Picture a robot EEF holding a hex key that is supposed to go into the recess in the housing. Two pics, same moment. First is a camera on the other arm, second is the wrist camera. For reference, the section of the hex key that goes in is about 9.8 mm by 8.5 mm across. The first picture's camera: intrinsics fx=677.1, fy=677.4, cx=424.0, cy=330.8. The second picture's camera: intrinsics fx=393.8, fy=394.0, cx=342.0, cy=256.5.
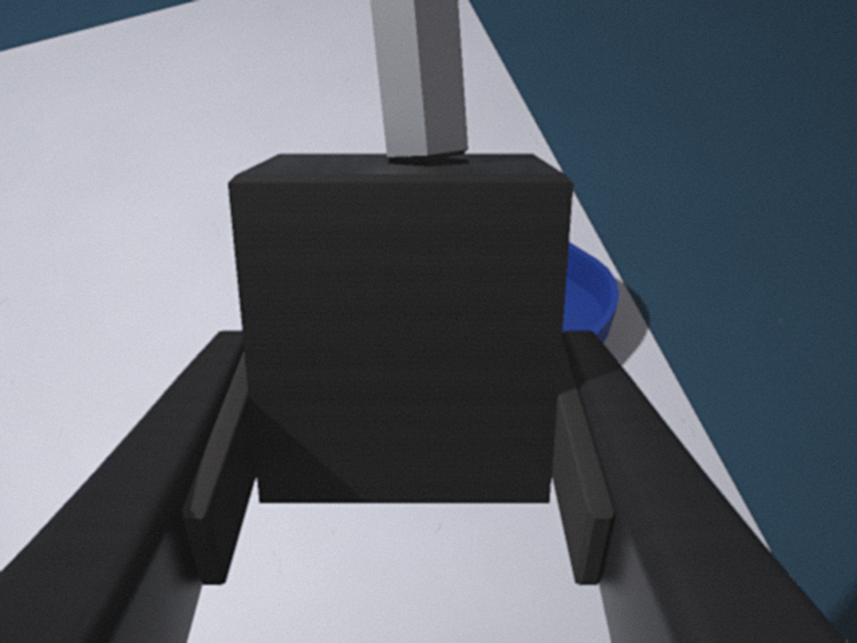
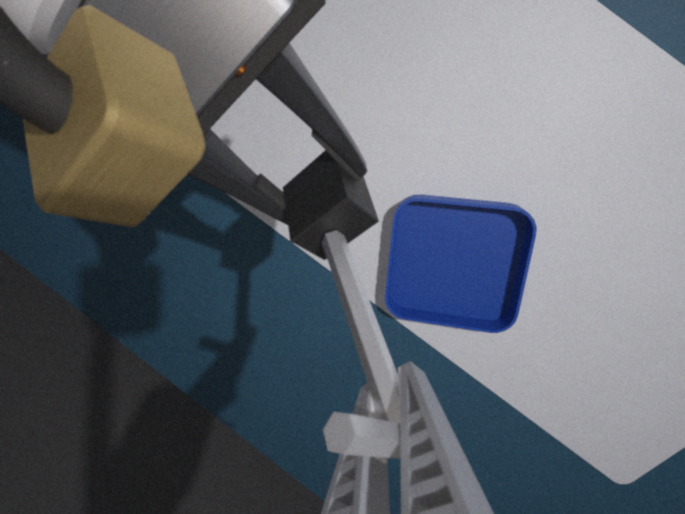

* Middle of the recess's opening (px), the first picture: (428, 161)
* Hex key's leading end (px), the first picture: (428, 156)
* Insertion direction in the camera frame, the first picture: [0.00, 0.94, 0.34]
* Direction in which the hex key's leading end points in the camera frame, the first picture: [0.09, 0.94, 0.33]
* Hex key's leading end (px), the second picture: (332, 237)
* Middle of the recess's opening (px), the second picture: (332, 236)
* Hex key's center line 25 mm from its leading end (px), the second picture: (348, 283)
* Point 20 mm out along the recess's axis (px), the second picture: (341, 274)
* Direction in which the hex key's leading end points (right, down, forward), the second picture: [-0.26, -0.71, 0.65]
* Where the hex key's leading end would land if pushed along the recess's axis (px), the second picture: (332, 237)
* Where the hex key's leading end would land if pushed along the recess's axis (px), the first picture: (428, 161)
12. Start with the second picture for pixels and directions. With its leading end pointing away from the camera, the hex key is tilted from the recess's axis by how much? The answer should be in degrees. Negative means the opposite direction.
3
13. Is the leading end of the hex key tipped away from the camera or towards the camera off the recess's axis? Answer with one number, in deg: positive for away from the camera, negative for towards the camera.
3
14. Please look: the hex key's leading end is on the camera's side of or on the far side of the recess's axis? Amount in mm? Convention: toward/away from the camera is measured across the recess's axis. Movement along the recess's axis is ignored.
0.1 mm to the far side
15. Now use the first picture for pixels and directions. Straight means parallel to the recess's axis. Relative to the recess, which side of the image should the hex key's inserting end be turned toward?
Left
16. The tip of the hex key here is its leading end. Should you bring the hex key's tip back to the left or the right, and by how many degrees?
The left, 5°
